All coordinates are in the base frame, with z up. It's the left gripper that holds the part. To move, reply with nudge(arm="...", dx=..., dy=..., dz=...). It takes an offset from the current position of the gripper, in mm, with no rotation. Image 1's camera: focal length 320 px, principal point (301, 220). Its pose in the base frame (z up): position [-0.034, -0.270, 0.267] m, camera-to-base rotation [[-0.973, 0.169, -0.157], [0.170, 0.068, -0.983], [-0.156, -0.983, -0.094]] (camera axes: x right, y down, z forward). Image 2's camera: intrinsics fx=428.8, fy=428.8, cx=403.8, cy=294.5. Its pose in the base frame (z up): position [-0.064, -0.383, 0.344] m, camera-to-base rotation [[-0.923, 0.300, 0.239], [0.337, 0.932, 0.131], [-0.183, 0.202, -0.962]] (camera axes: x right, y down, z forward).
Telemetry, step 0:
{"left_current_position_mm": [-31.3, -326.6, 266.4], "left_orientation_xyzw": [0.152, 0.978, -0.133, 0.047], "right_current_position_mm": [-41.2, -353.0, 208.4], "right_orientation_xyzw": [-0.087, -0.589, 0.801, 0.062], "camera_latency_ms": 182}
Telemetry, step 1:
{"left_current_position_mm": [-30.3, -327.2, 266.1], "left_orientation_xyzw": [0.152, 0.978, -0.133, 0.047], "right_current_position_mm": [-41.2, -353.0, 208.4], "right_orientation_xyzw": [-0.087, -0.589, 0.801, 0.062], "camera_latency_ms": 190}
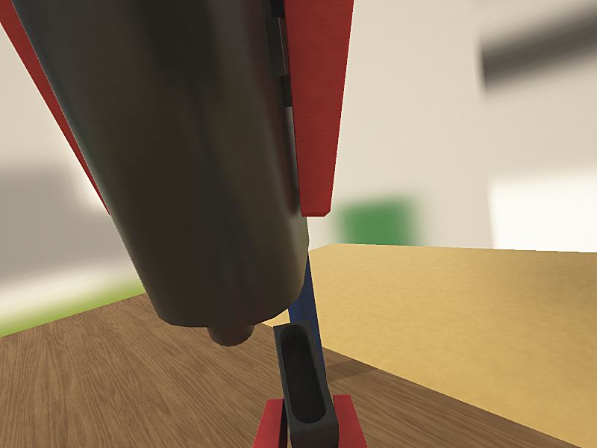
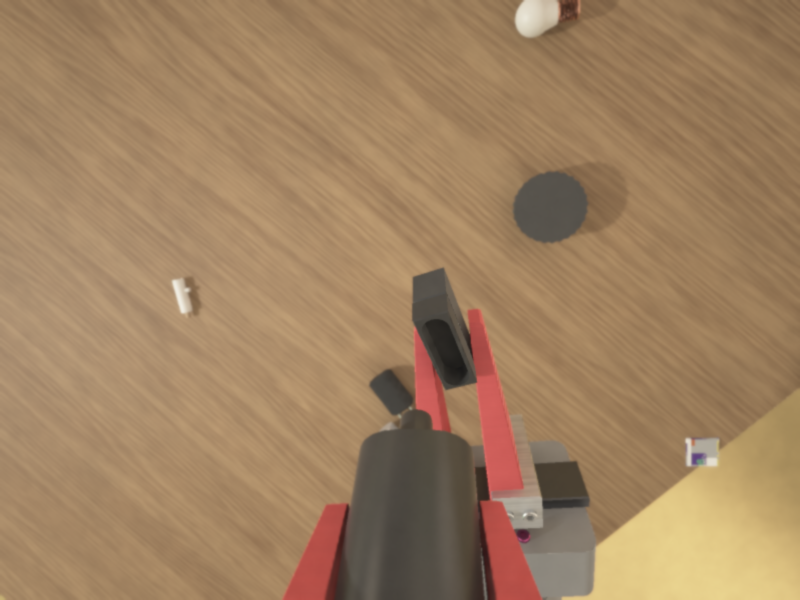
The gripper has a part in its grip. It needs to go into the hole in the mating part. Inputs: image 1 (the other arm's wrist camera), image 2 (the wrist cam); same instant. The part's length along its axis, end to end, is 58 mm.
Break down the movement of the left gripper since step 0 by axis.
[1.0, -0.6, -0.3]
